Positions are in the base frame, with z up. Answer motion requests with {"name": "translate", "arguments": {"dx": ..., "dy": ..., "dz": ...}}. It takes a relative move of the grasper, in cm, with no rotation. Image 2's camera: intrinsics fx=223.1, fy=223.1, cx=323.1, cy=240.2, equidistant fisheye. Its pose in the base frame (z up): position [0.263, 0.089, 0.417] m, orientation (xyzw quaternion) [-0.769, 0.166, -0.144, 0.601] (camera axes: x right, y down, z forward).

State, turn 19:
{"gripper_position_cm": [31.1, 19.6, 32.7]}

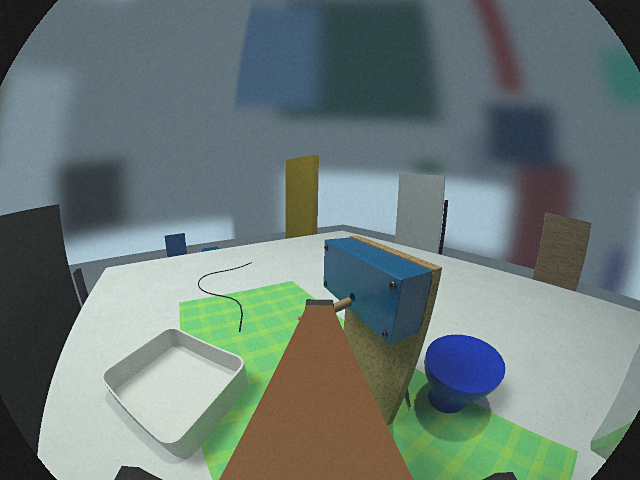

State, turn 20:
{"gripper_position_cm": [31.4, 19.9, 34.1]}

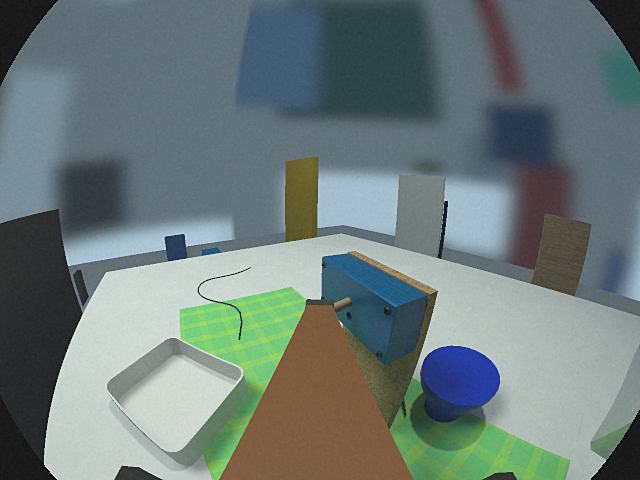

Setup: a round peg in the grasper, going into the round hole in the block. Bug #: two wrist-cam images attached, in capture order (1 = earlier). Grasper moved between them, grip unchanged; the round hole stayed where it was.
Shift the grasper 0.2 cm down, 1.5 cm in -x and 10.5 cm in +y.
{"name": "translate", "arguments": {"dx": -1.5, "dy": 10.5, "dz": -0.2}}
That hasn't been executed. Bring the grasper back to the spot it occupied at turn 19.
{"name": "translate", "arguments": {"dx": -0.3, "dy": -0.3, "dz": -1.4}}
